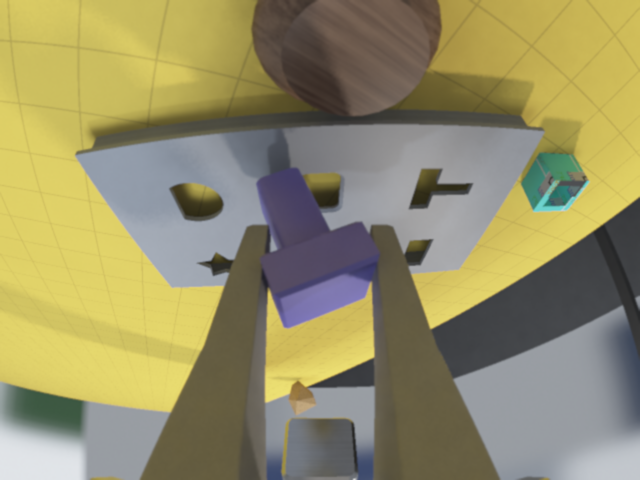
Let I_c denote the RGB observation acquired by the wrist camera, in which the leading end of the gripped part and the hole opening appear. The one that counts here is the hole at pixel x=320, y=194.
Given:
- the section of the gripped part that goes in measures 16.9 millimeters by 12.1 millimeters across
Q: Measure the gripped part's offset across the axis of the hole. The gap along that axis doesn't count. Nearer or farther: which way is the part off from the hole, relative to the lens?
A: Nearer
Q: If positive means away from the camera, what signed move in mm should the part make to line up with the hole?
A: +9.5 mm
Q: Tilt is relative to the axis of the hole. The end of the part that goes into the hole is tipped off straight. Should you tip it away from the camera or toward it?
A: away
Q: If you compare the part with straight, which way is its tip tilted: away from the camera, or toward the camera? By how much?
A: Toward the camera, 2 degrees
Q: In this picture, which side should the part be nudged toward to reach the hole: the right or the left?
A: It should be nudged toward the right.
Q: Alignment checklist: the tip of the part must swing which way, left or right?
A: right
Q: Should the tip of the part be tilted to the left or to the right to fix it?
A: The tip should be tilted to the right.
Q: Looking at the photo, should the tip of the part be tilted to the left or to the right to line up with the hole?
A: To the right.
